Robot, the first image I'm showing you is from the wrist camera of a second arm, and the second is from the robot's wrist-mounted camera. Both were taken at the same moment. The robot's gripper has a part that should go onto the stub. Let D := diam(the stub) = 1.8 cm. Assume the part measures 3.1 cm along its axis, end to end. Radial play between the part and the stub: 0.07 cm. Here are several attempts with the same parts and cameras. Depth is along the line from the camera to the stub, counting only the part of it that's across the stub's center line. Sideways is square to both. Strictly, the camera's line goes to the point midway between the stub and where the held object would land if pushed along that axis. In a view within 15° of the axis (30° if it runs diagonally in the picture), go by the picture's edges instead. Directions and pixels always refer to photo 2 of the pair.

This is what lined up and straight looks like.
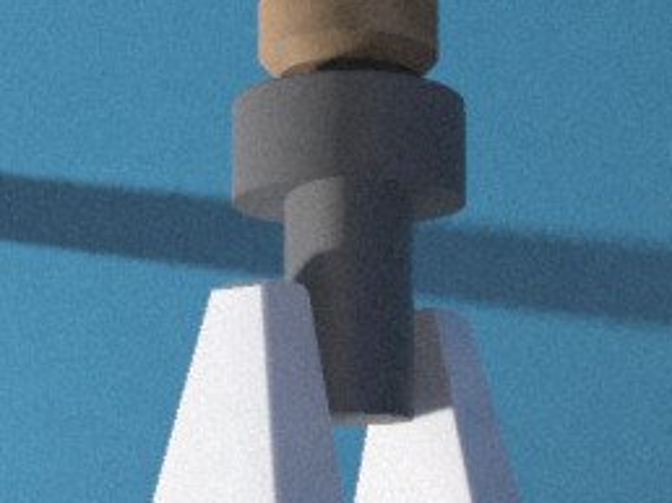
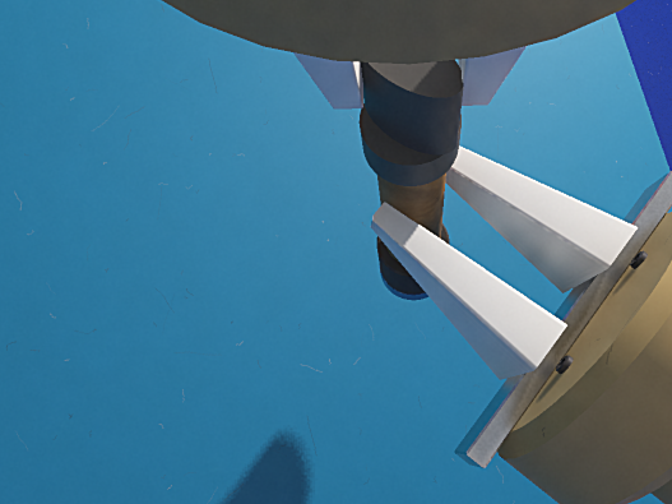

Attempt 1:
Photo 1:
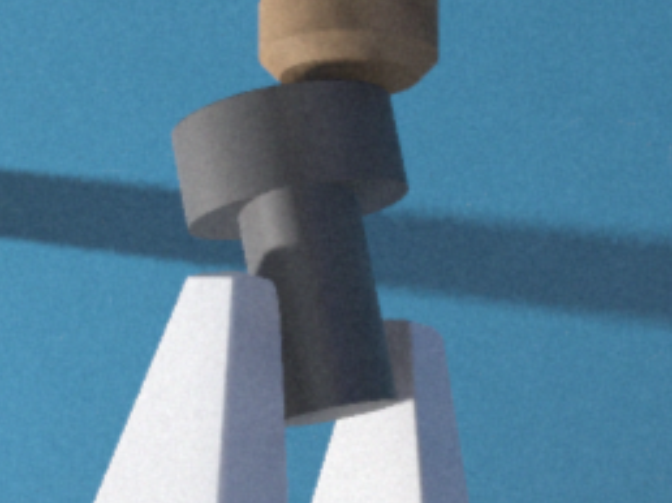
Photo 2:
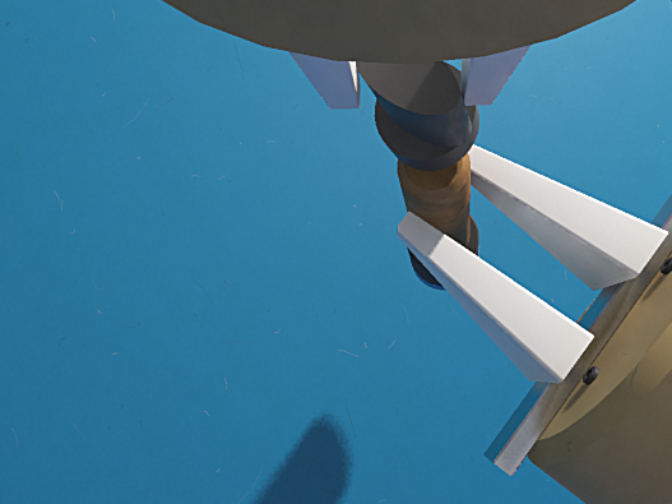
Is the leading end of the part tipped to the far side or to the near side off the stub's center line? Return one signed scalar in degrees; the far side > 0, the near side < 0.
8
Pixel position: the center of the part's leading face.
[431, 123]
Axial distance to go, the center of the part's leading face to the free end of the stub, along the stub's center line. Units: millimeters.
2.3 mm

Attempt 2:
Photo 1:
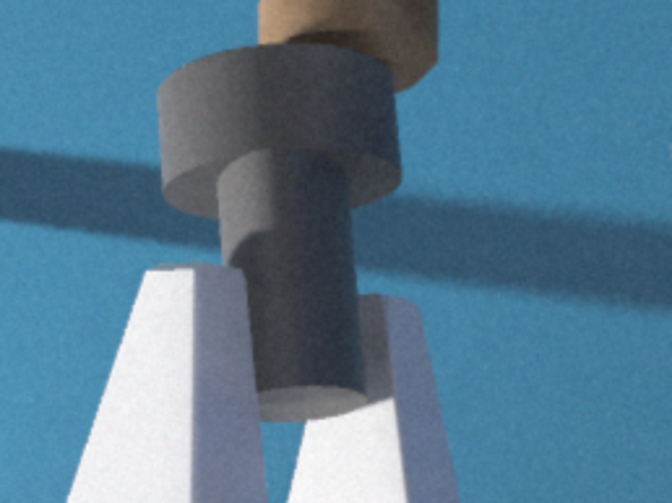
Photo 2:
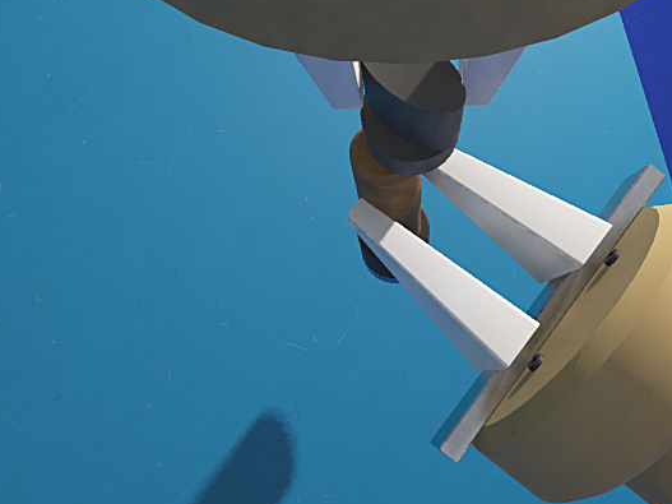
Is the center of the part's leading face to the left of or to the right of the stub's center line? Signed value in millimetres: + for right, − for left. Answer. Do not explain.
6.5
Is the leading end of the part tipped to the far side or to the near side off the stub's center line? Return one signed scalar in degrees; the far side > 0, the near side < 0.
6
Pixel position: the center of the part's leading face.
[411, 129]
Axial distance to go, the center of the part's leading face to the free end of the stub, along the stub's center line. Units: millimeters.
1.7 mm

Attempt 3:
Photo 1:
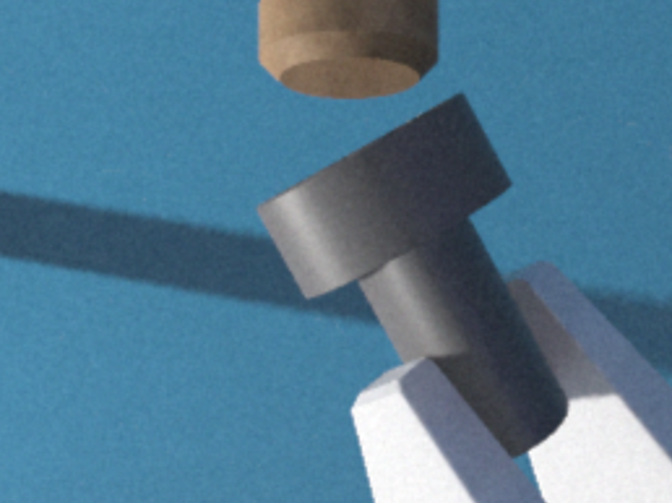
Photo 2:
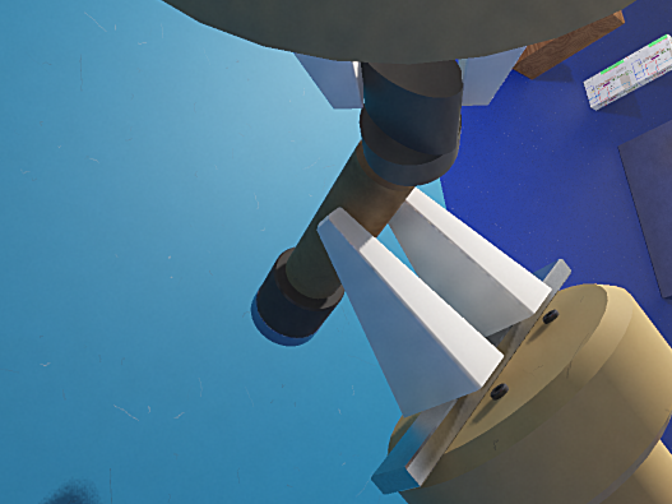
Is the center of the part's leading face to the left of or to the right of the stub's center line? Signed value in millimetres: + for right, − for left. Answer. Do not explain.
1.8
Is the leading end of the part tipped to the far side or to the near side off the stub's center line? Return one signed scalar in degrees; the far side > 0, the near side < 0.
27
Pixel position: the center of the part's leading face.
[410, 143]
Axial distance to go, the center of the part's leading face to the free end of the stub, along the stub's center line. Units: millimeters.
7.7 mm

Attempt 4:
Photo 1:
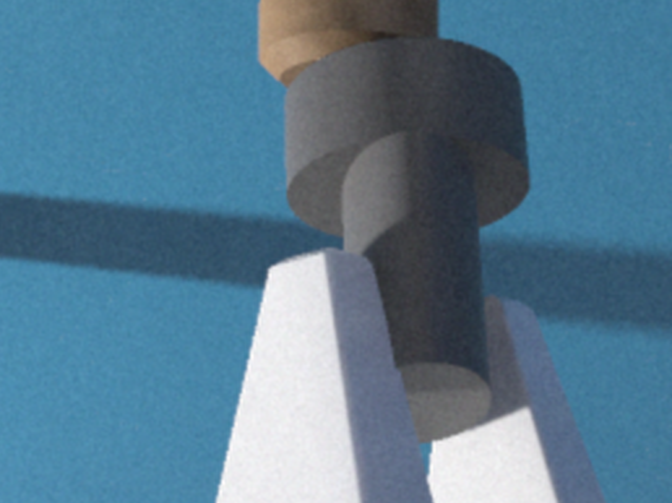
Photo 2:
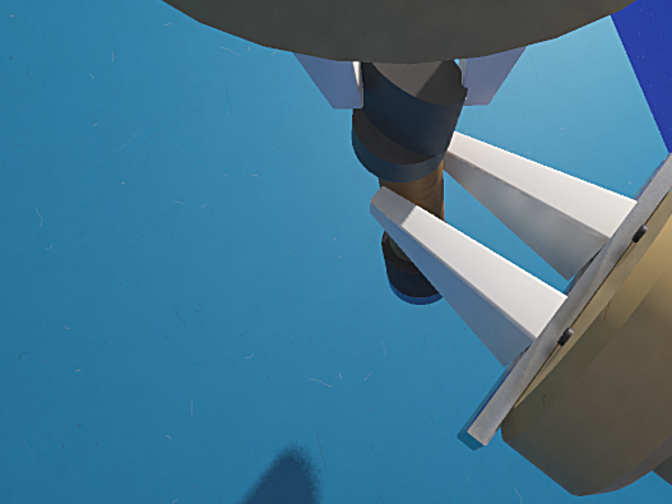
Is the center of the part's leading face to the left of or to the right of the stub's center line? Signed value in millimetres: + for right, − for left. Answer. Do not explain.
-1.7
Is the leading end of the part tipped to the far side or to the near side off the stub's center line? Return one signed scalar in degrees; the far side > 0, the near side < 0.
11
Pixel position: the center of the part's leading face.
[399, 138]
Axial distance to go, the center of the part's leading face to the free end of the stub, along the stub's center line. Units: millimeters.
2.8 mm

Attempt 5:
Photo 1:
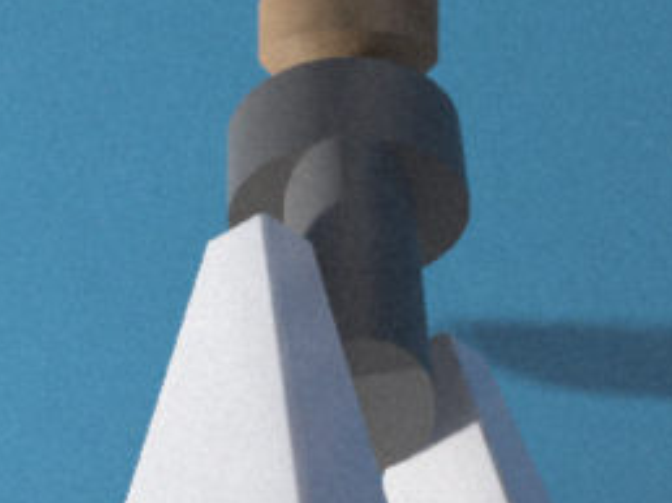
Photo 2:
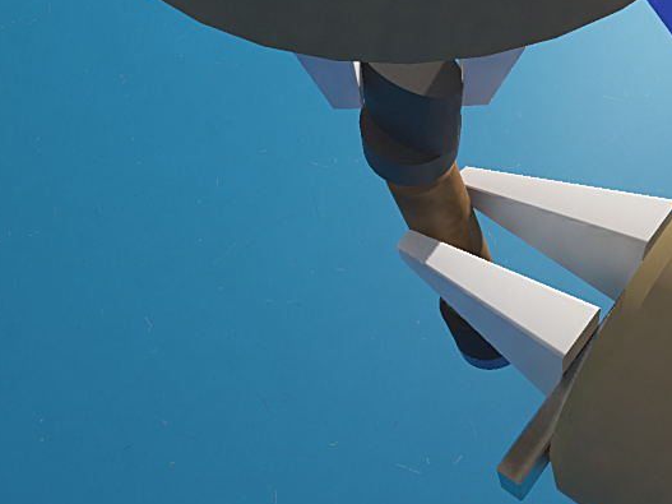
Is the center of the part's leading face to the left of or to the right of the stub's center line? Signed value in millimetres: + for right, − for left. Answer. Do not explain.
0.5
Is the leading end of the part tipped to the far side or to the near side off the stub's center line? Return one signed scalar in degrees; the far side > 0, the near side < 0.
23
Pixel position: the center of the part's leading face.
[410, 143]
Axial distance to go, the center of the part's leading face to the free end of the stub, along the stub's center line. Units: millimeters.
5.9 mm
